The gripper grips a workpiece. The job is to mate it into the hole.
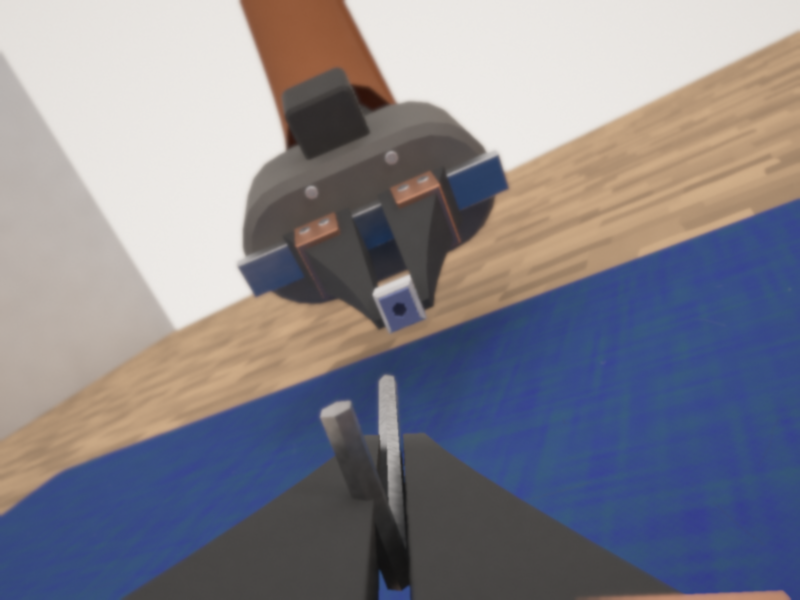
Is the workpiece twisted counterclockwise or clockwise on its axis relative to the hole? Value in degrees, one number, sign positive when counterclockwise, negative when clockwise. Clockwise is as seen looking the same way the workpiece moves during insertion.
-4.5
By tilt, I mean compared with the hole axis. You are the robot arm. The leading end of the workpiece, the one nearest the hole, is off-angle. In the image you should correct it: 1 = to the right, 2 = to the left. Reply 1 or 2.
1
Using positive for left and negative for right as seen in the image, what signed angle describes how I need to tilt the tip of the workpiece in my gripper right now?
-2.3°
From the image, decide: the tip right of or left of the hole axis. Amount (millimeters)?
1.9 mm left
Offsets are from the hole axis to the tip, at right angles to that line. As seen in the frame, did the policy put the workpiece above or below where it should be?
Below
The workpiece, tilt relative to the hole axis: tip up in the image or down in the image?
up
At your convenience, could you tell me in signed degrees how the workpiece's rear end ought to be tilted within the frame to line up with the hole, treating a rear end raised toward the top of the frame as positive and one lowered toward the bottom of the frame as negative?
+5.9°
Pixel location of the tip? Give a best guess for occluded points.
(387, 382)
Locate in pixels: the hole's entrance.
(399, 310)
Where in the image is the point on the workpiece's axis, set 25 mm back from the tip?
(390, 440)
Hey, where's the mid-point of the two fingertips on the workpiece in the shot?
(392, 447)
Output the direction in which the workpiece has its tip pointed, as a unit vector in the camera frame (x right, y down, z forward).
[-0.04, -0.24, 0.97]
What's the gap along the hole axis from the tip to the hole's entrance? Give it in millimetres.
Unclear from nearly end-on: probably 54 to 73 mm. A look from the side would settle it.
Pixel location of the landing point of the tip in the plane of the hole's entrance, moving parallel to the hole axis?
(393, 328)
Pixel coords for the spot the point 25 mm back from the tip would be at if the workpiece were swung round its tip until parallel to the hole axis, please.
(383, 425)
